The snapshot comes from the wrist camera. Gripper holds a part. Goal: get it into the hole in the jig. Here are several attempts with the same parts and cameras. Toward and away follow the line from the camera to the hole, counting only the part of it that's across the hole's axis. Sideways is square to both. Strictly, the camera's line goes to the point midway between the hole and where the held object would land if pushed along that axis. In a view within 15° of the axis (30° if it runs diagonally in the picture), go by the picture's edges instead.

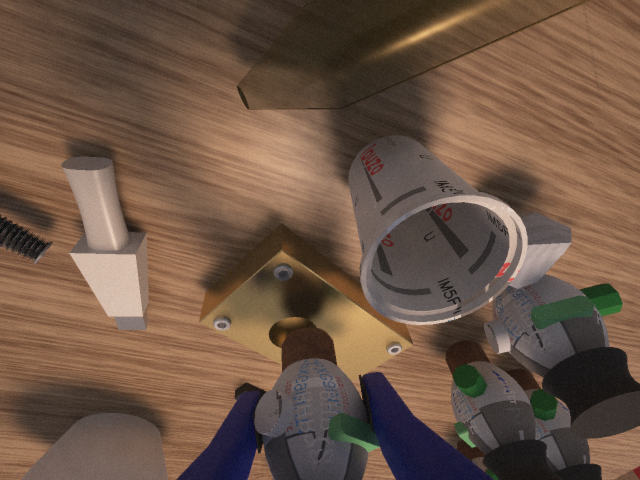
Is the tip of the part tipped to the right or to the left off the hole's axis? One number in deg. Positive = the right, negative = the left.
-1
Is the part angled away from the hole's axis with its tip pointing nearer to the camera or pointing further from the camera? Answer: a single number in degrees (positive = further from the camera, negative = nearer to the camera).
-4
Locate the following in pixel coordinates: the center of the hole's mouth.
(293, 334)
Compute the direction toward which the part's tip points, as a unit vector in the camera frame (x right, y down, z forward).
[-0.10, -0.64, 0.76]
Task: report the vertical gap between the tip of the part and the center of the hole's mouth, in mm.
7.7 mm

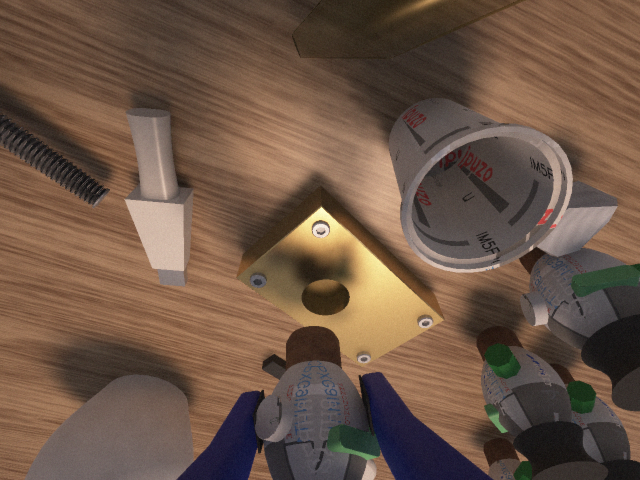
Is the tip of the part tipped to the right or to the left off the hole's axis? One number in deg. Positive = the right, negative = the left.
-2
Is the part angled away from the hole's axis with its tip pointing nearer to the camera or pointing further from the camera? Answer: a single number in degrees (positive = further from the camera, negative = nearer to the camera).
-12
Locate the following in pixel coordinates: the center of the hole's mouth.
(325, 298)
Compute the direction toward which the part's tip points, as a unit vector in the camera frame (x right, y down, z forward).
[-0.04, -0.72, 0.69]
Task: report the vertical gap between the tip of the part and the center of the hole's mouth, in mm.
16.9 mm

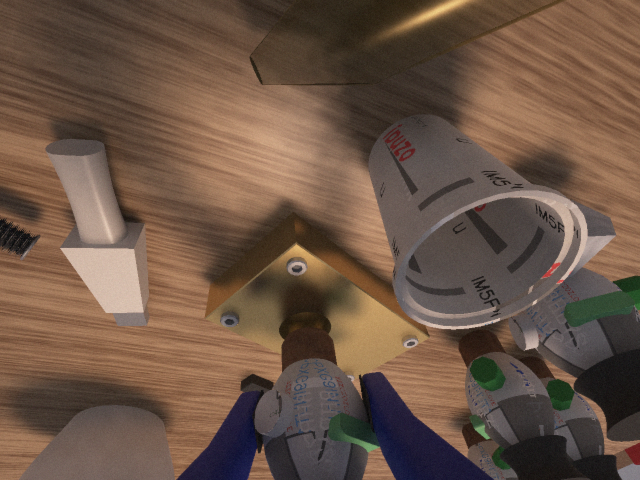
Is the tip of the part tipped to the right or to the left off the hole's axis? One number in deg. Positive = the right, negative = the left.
0
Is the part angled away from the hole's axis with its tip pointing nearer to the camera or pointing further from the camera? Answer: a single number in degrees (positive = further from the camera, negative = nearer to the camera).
0
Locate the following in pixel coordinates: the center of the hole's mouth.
(305, 329)
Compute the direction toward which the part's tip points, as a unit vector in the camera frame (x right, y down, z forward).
[-0.10, -0.64, 0.76]
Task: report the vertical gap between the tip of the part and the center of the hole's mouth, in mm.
3.5 mm

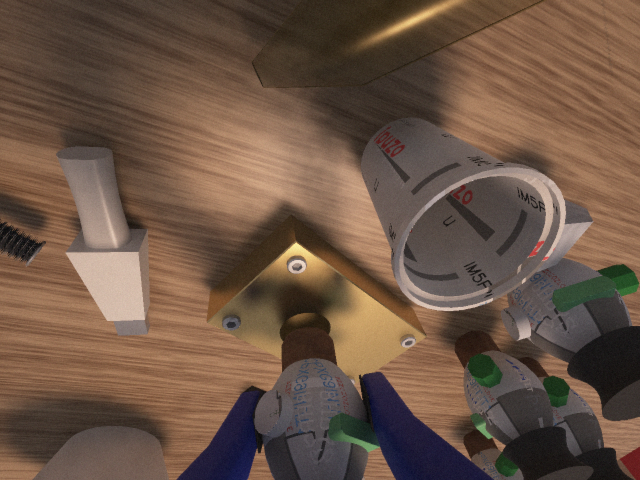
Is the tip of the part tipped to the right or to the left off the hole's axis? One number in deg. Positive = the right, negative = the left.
3
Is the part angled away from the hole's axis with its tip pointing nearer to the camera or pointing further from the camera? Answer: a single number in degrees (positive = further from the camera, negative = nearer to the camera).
-4
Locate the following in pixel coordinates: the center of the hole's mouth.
(305, 331)
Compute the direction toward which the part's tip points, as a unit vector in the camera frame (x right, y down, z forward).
[-0.10, -0.64, 0.76]
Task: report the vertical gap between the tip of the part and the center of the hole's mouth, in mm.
4.4 mm

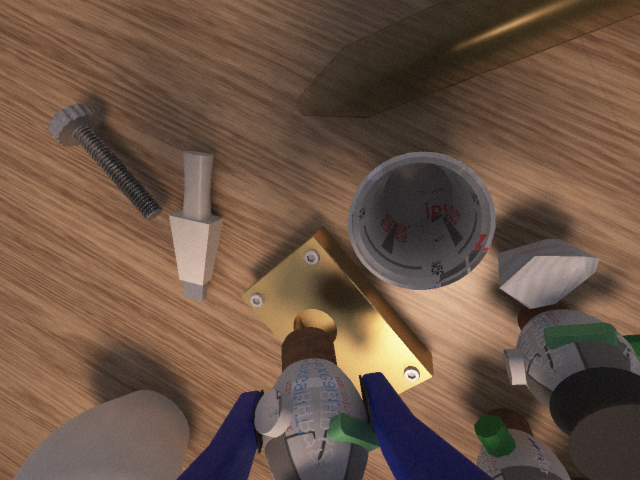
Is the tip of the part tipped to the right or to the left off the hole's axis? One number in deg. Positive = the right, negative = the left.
-27
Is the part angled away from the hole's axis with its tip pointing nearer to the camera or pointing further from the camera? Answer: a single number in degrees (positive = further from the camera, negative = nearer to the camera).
-14
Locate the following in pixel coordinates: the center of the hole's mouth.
(314, 329)
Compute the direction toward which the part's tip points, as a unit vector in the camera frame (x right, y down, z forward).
[-0.10, -0.64, 0.76]
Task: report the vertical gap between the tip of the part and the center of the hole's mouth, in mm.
19.0 mm

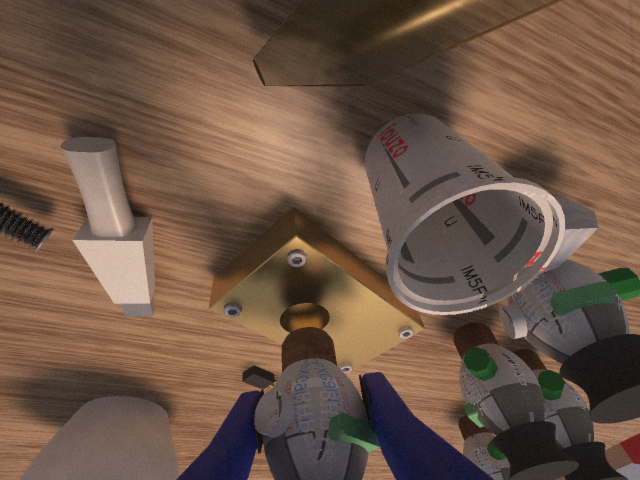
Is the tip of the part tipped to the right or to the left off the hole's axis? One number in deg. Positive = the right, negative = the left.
0
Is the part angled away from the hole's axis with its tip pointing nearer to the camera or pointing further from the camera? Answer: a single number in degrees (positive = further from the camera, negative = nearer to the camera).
0
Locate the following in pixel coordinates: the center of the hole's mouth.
(304, 319)
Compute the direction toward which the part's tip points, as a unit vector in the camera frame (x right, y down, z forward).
[-0.10, -0.64, 0.76]
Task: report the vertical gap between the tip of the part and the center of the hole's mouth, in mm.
8.7 mm

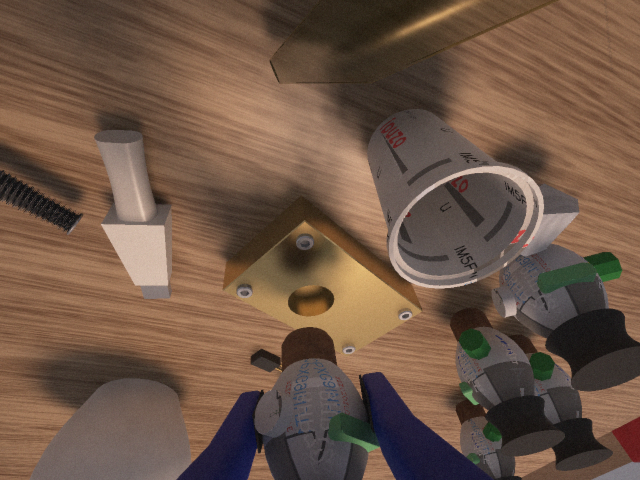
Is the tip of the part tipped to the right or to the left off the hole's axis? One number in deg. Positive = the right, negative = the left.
0
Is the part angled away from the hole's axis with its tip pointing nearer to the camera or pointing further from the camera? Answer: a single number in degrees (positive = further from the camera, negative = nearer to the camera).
0
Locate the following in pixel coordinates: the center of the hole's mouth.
(311, 301)
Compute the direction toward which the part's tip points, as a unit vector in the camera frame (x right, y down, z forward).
[-0.10, -0.64, 0.76]
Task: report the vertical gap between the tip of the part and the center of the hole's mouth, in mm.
18.8 mm
